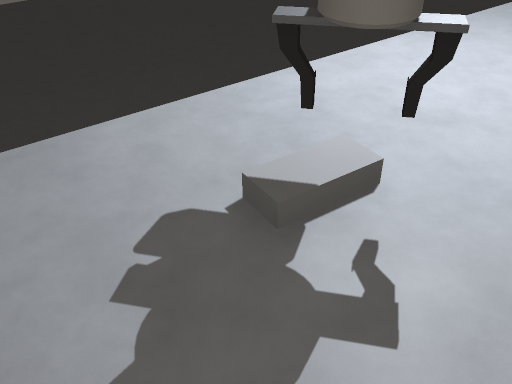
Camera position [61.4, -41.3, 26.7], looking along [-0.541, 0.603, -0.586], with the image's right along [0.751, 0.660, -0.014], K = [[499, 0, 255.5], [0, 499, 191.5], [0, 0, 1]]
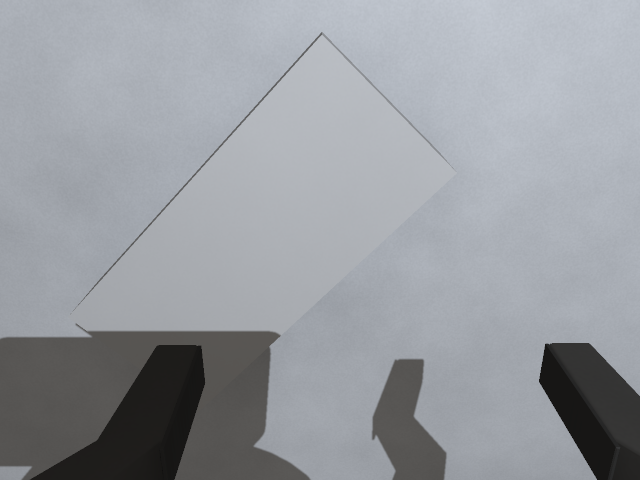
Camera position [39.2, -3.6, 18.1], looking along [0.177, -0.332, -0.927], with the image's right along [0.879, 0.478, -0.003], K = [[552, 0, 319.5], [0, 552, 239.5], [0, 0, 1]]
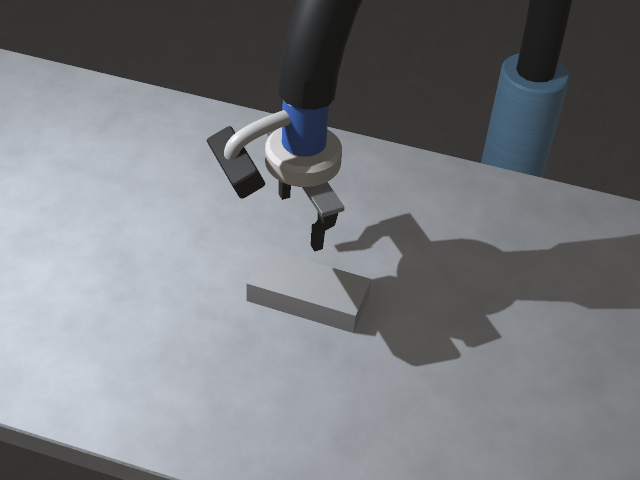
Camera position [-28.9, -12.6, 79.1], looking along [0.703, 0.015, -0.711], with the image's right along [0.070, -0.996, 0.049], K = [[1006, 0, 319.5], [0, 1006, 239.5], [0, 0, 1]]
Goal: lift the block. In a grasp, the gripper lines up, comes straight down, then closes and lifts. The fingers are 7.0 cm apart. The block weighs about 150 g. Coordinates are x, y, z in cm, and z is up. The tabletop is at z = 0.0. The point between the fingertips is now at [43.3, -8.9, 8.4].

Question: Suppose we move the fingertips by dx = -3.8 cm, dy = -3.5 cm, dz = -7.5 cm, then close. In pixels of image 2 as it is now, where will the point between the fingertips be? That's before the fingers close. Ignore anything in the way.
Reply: [207, 265]

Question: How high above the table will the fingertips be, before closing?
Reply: 0.9 cm

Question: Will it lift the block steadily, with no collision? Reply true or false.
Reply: false
